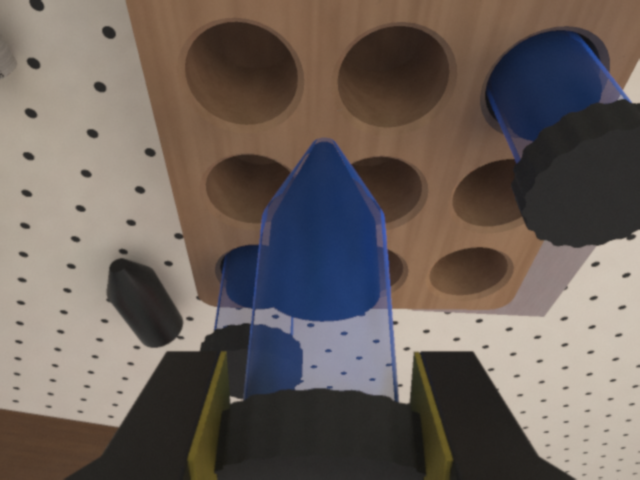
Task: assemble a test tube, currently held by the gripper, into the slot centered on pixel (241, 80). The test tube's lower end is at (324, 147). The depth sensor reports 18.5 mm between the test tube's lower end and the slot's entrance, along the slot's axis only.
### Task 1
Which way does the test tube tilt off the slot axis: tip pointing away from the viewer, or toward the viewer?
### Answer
toward
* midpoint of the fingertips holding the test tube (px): (319, 384)
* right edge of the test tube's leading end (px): (337, 148)

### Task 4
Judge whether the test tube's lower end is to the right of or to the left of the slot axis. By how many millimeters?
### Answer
22.2 mm right

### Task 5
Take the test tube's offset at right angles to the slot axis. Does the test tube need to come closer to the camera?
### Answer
Yes.

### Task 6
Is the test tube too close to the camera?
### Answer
No.

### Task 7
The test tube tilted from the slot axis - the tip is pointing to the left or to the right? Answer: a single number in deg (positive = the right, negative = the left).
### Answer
1
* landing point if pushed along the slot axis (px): (323, 106)
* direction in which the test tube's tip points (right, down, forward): [0.01, -0.81, 0.59]
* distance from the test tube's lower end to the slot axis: 22.9 mm
